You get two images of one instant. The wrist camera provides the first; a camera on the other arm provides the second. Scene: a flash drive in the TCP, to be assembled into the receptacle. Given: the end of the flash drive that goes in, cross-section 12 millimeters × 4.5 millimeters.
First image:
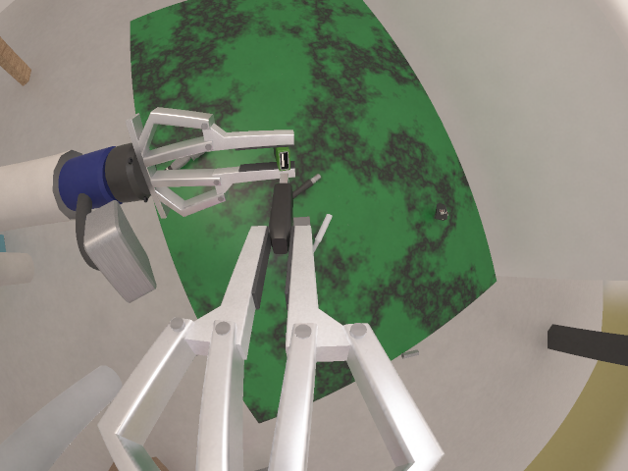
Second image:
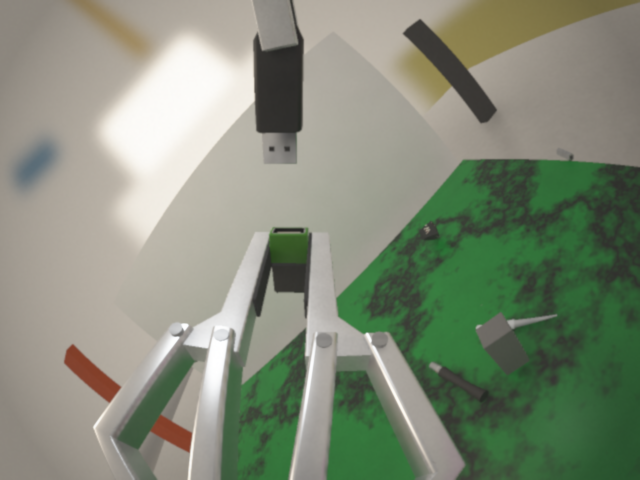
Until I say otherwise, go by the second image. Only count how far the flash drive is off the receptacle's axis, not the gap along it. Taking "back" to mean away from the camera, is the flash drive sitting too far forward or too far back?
too far forward
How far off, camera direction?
4 mm too close to the camera.
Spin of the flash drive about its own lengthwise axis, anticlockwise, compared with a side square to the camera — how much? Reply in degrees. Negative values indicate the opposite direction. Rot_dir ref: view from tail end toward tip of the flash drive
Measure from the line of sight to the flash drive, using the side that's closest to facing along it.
-9
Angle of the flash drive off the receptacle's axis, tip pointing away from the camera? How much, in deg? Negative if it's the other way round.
+13
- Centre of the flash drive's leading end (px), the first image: (285, 181)
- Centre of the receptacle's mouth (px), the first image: (284, 160)
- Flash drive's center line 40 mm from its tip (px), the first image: (280, 231)
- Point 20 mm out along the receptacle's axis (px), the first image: (289, 175)
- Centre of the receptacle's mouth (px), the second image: (288, 230)
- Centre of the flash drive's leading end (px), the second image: (280, 162)
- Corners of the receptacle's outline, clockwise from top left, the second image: (274, 228), (304, 228), (303, 233), (272, 232)
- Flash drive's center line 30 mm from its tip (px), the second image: (279, 78)
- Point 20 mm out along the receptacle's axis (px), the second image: (286, 182)
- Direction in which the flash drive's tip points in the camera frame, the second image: [-0.03, 0.80, 0.59]
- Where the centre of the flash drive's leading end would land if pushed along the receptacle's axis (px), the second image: (284, 234)
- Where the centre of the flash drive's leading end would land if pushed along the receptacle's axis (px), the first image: (277, 160)
